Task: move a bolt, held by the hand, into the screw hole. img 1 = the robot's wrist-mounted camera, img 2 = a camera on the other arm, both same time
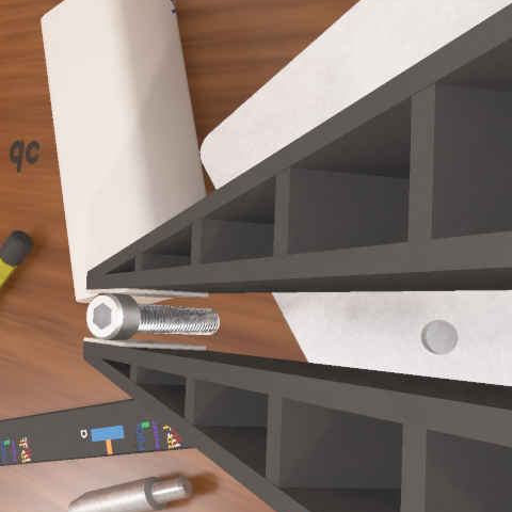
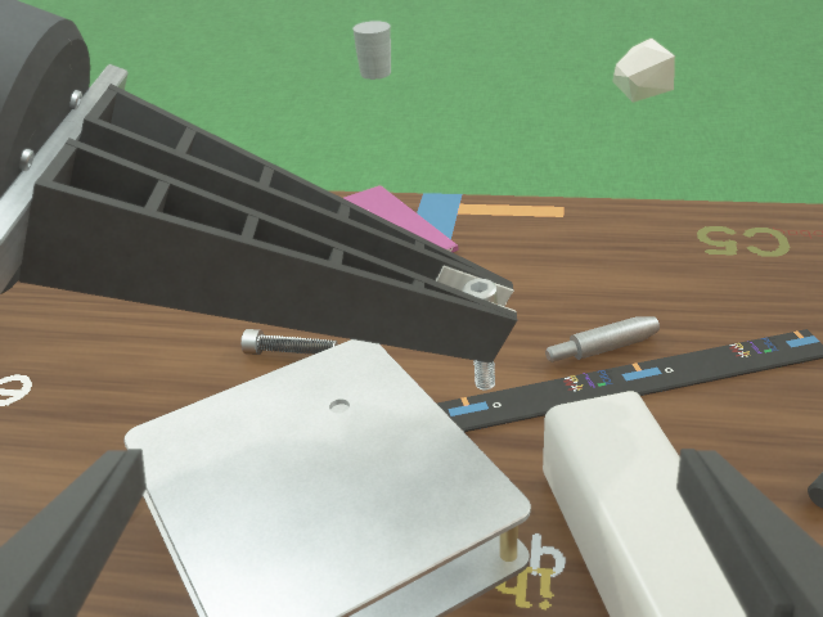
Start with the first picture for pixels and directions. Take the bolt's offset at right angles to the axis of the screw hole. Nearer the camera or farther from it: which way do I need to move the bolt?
Nearer the camera.

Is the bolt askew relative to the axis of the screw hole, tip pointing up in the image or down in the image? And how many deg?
1° down

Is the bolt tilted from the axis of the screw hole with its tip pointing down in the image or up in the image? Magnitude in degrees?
1° down

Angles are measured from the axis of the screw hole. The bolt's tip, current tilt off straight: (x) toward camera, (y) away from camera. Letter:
y

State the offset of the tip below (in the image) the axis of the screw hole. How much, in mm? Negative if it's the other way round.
-1.6

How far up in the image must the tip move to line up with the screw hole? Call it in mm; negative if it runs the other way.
-1.6
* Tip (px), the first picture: (208, 321)
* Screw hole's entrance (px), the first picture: (439, 337)
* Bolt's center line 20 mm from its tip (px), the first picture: (151, 318)
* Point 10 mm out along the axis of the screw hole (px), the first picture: (413, 336)
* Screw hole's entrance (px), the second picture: (339, 406)
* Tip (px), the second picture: (485, 383)
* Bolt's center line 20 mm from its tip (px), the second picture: (482, 330)
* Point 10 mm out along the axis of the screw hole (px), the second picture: (335, 381)
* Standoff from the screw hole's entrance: 7.5 mm
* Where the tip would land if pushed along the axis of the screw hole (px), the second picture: (485, 402)
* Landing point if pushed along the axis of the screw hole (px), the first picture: (229, 322)

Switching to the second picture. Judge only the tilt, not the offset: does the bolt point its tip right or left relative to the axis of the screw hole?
Right

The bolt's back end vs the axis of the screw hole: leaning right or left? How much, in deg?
2° left

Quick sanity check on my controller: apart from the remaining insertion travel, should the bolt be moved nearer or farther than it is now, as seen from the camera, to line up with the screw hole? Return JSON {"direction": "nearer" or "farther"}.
{"direction": "farther"}
